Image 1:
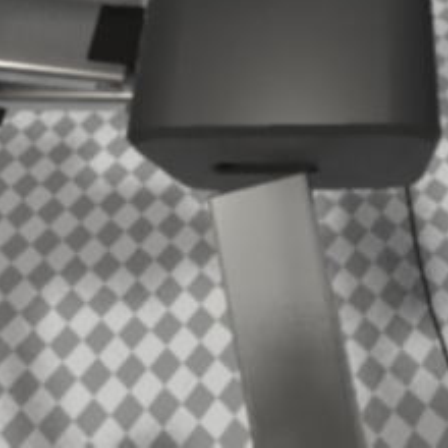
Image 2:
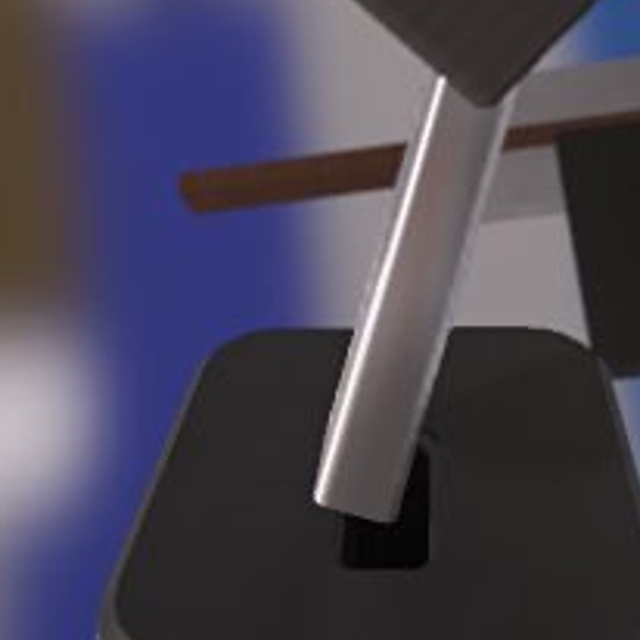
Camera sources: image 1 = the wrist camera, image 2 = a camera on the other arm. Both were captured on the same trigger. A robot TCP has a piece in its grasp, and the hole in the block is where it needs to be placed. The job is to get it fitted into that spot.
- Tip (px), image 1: (258, 183)
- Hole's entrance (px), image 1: (264, 168)
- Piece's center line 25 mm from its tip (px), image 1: (305, 415)
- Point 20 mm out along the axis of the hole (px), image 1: (253, 361)
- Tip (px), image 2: (359, 467)
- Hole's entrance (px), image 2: (388, 491)
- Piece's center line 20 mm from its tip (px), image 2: (443, 172)
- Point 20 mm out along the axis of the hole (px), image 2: (384, 210)
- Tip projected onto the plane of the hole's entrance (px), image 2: (360, 495)
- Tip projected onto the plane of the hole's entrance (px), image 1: (259, 165)
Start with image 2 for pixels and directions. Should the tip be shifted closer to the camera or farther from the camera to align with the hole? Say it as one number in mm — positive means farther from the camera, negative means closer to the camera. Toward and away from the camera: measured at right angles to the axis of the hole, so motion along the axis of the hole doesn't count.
0
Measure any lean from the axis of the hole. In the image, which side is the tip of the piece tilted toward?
Left
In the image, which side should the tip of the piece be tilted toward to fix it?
Right
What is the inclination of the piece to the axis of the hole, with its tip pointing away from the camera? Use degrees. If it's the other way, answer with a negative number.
-12
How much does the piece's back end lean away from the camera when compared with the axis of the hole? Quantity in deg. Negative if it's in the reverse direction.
12
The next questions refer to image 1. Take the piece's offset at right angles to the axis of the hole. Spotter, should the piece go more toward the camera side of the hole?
No
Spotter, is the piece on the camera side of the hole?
Yes
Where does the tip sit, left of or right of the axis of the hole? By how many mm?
Left, 1 mm
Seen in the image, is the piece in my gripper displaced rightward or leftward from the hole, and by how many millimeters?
Leftward, 1 mm
